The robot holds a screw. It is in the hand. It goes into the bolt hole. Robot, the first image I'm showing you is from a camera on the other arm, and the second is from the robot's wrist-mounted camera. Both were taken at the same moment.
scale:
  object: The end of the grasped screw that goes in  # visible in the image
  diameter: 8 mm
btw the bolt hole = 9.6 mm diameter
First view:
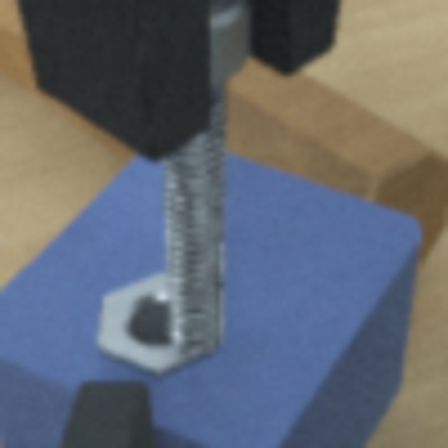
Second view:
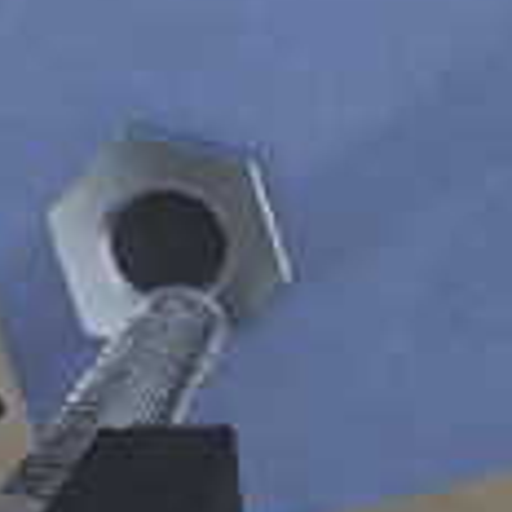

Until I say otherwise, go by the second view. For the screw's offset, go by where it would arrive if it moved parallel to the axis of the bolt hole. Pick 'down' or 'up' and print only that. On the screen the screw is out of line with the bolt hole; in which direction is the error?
down
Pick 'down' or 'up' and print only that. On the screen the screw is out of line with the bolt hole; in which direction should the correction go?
up
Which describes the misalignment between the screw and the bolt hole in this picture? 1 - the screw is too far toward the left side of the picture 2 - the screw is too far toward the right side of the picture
2
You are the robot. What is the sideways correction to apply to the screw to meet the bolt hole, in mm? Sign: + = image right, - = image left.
-1.0 mm
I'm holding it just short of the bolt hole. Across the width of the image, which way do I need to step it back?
To the left.
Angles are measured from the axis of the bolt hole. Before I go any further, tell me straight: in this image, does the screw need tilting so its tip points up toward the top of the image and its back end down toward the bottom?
No
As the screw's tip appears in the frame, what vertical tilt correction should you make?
Tip tilted down
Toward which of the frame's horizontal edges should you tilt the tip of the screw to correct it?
Toward the bottom edge
